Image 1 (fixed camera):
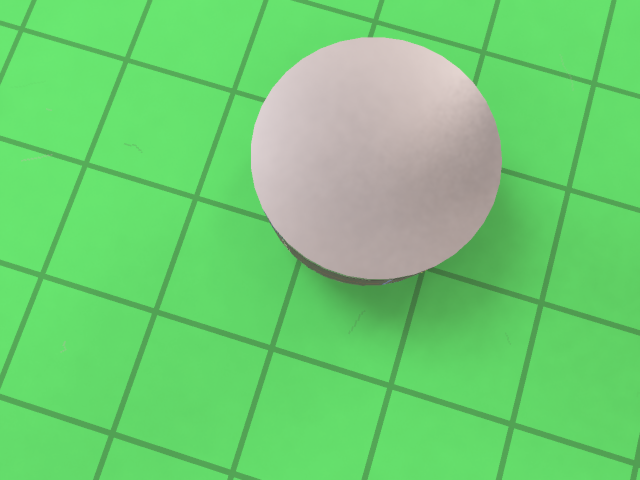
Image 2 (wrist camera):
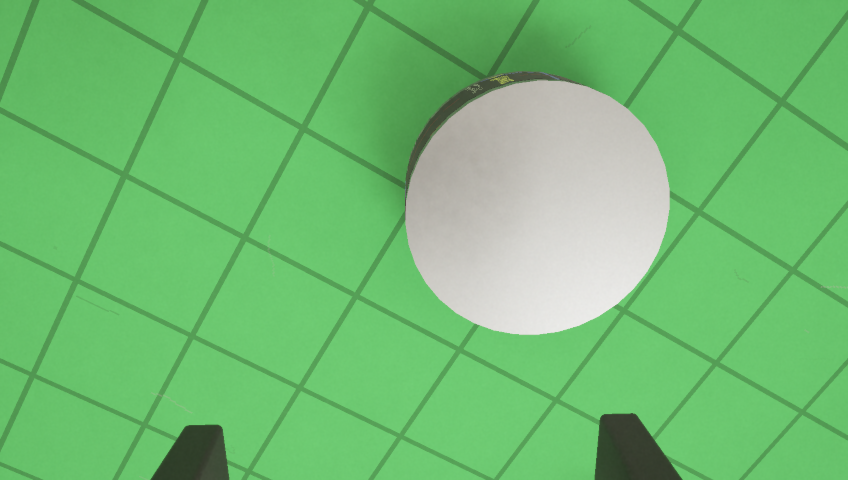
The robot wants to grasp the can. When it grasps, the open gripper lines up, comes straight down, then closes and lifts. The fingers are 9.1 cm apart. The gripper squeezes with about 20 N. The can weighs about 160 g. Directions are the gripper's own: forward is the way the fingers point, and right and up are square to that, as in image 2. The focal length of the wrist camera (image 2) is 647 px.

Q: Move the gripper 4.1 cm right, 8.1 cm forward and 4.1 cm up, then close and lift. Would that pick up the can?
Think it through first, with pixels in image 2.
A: Open fingertips: (394, 204) and (657, 199)
Their height above the table: 1.8 cm
Way in: clear.
The fingers overlap it by 1.7 cm from their tips.
Width at the pads: 8.4 cm
Once gripped, the pads press on it head-on.
Weight: about 160 g
Center of mass: (527, 201), 0.0 cm horizontally from the middle of where it's gripped
The pads can hold that.
Answer: Yes.
